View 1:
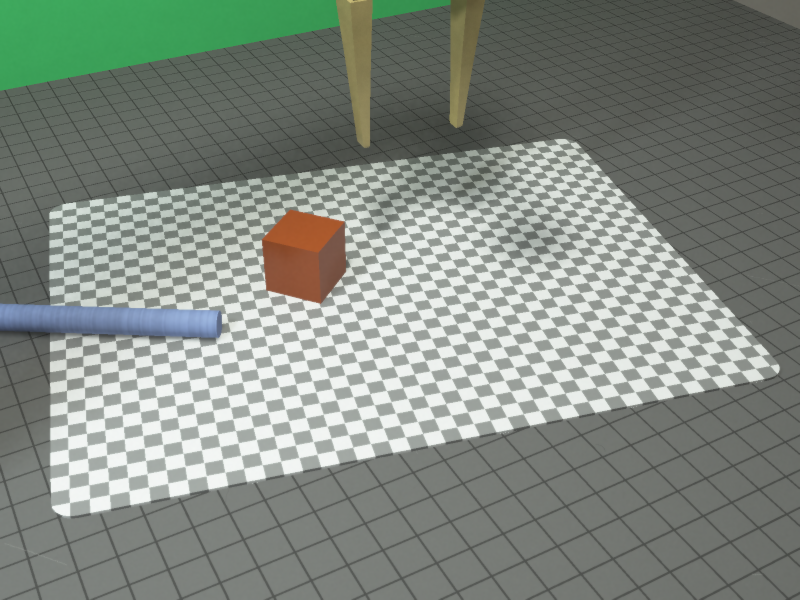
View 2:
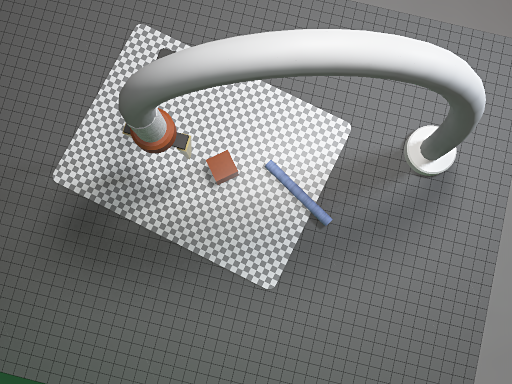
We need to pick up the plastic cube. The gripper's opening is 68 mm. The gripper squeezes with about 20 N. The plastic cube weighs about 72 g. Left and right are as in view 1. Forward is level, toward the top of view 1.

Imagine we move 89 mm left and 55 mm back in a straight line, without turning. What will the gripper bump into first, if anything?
Nothing
